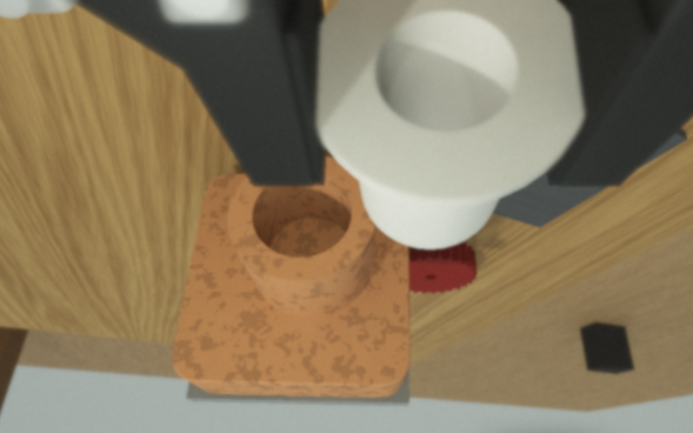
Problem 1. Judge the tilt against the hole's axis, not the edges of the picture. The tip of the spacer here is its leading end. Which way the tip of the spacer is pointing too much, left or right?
It points too much to the right.
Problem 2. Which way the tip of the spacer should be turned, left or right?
It should be turned to the left.
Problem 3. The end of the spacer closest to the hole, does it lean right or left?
It leans right.
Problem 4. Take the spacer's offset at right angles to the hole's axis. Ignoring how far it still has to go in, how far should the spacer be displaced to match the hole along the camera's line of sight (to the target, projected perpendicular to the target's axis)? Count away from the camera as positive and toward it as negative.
+21 mm
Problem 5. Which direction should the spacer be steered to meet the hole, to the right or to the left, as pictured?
It should be steered to the left.
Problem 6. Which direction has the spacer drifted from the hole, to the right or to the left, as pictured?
It has drifted to the right.
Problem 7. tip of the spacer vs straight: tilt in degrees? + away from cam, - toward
+9°
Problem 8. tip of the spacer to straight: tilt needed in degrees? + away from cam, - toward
-9°
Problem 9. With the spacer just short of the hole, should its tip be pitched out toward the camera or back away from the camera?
Out toward the camera
